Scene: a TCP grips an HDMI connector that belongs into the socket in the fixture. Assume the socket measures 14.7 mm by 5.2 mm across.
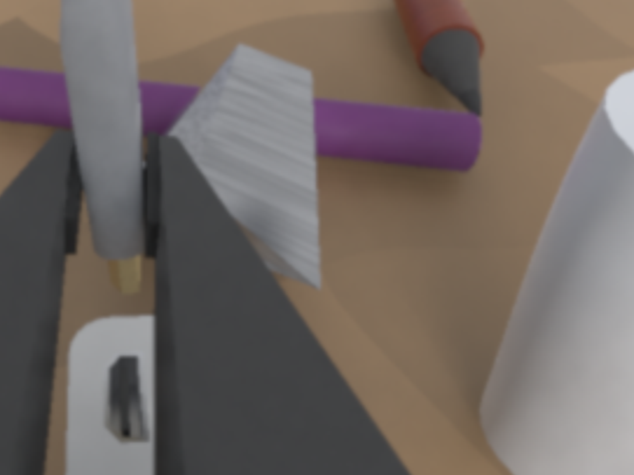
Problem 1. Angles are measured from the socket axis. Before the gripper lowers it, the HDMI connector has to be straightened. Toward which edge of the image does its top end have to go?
Right
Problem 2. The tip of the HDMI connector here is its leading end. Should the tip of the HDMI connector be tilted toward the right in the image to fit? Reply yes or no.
no
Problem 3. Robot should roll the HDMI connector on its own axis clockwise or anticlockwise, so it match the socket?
anticlockwise
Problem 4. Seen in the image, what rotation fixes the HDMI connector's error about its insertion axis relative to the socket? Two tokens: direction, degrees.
anticlockwise 4
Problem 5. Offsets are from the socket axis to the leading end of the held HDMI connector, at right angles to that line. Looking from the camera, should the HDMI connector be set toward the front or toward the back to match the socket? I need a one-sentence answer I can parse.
It should be set toward the front.
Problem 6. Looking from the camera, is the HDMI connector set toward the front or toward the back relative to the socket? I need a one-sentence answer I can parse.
It is set toward the back.
